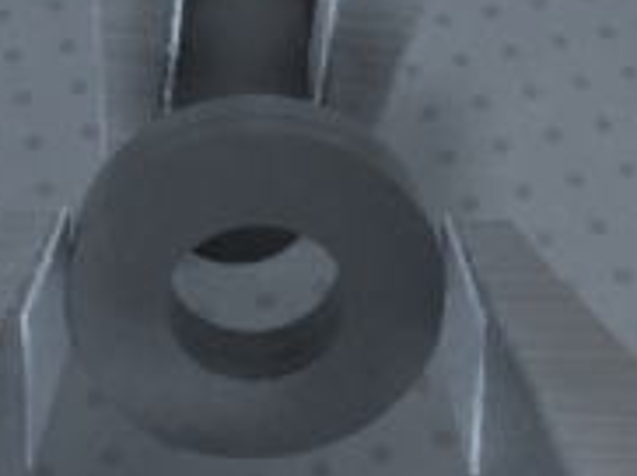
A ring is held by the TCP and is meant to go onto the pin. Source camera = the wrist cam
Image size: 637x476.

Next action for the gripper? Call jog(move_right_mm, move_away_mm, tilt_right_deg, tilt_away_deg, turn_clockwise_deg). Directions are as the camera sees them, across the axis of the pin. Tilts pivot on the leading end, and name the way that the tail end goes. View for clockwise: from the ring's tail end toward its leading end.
jog(-2.2, -4.8, -3, 8, 0)
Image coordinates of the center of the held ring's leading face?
(253, 258)
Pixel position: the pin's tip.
(235, 204)
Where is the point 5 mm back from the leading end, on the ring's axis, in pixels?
(254, 281)
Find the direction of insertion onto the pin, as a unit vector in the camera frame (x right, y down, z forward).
[0.01, -0.53, 0.85]
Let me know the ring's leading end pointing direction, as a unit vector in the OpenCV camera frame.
[-0.04, -0.42, 0.91]
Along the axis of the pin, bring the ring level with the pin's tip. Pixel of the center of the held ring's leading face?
(253, 239)
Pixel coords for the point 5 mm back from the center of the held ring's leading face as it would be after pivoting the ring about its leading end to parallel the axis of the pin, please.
(252, 286)
